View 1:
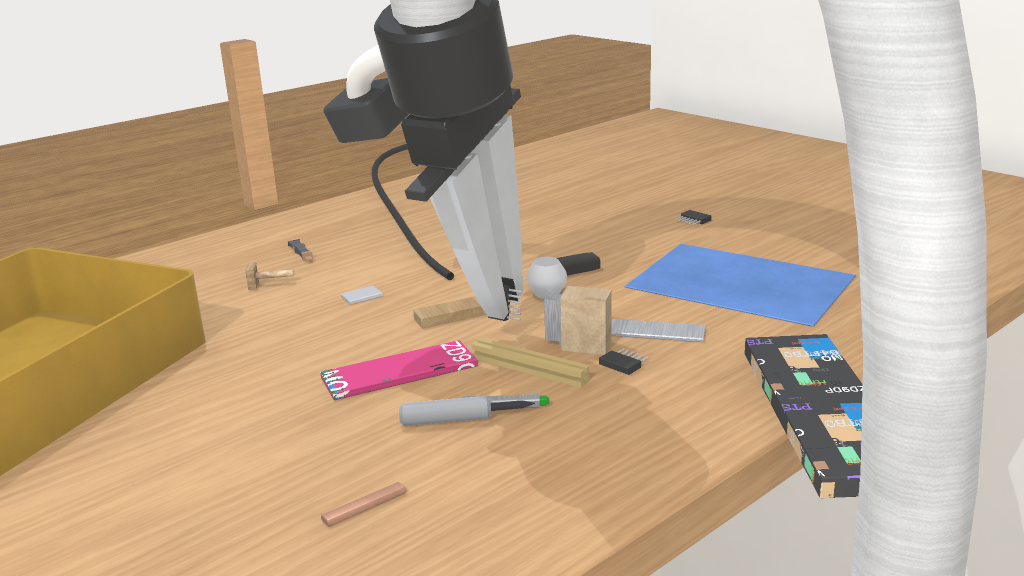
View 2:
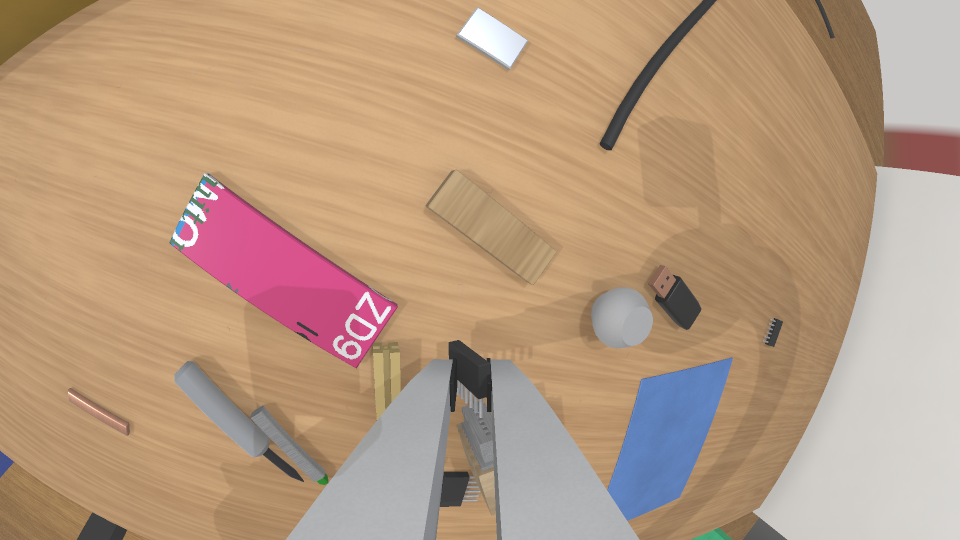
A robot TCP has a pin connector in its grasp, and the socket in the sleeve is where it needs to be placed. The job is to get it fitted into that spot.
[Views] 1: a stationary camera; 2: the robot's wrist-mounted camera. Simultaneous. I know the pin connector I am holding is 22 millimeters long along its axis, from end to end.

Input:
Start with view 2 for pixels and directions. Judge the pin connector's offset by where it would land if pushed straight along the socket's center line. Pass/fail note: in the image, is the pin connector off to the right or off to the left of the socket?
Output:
Off to the left
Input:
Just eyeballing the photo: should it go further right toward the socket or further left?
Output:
It should go further right.
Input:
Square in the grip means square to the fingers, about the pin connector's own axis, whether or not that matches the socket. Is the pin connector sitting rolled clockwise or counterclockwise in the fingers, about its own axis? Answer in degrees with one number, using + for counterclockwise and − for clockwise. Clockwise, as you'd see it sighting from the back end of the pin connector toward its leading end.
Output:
30
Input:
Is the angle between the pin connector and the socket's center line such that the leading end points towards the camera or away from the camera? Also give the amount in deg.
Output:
Towards, 2°
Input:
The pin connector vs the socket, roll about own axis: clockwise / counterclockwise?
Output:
Counterclockwise
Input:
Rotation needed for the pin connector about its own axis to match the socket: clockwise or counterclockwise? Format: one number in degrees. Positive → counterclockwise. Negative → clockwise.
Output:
-13
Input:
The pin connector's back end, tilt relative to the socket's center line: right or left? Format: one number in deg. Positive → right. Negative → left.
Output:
12
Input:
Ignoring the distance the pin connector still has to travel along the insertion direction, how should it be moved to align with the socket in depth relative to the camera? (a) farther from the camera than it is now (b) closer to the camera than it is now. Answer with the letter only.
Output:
a
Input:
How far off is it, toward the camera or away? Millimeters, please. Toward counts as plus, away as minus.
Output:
+8.0 mm
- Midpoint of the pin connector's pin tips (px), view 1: (520, 305)
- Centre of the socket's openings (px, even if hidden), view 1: (546, 316)
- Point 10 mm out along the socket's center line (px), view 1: (531, 315)
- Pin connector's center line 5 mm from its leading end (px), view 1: (513, 304)
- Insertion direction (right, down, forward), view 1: [0.96, 0.08, -0.28]
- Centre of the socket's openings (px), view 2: (481, 420)
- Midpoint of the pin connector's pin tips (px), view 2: (468, 404)
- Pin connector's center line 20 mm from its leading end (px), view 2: (468, 355)
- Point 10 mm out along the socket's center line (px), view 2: (476, 401)
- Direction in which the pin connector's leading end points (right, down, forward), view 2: [0.00, 0.98, 0.21]
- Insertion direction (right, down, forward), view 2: [0.20, 0.94, 0.27]
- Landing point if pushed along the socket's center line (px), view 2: (477, 434)
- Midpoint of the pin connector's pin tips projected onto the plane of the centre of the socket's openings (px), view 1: (544, 308)
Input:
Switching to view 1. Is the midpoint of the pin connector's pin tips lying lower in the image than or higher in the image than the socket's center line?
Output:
Higher
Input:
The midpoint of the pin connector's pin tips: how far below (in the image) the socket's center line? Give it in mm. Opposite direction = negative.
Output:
-5.1
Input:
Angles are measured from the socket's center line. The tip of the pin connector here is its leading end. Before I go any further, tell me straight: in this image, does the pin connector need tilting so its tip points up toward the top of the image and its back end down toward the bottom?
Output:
Yes
